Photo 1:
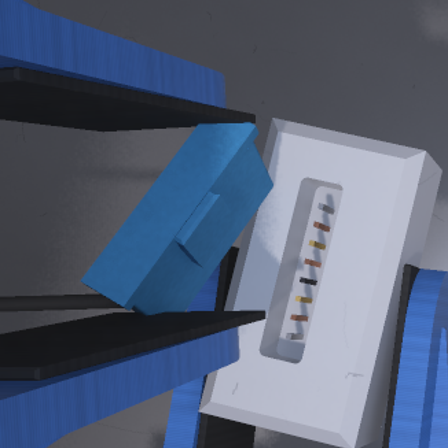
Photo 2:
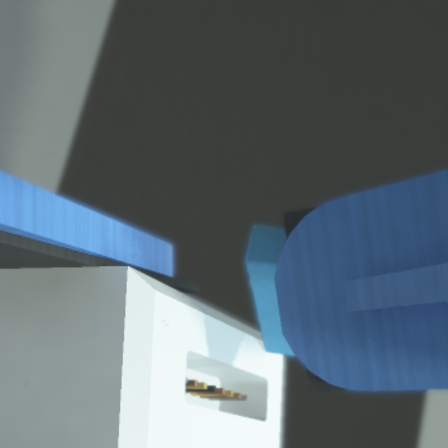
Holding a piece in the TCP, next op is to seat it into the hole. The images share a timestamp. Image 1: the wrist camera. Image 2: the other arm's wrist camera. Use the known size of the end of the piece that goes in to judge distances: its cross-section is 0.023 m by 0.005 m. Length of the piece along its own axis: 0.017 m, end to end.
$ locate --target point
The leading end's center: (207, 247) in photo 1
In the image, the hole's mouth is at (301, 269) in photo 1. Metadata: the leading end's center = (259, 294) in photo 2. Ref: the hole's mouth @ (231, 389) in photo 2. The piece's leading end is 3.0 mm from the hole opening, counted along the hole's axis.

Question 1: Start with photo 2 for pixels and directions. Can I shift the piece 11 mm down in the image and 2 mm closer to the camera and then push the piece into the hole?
No. Tilt the piece's back end 8 deg up in the image and 12 deg closer to the camera, pivoting on its leading end. Roll it 17 deg counterclockwise, as seen from its back end. Then make that move, and push it straight in.
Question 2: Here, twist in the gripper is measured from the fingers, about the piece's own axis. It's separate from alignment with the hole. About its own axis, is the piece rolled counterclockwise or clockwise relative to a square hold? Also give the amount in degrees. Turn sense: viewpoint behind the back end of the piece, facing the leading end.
clockwise, 33 deg
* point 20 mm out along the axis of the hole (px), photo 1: (245, 255)
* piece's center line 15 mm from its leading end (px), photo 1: (175, 207)
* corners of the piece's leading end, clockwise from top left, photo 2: (252, 222), (271, 319), (264, 353), (243, 262)
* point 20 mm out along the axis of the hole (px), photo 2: (394, 391)
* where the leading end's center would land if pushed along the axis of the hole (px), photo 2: (235, 294)
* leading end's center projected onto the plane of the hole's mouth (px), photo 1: (217, 250)
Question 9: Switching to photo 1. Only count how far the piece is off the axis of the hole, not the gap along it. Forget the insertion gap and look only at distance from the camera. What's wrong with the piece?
Too far from the camera.
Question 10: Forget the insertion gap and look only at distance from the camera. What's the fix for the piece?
Move it toward the camera.
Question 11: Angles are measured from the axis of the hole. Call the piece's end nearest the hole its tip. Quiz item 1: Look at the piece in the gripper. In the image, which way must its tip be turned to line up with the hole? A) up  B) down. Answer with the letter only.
A
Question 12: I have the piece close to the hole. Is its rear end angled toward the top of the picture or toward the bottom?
Top
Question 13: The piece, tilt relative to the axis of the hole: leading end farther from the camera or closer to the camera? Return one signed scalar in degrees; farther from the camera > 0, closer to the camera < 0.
6
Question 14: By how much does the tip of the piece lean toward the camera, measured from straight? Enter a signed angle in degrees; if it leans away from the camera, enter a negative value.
-6°
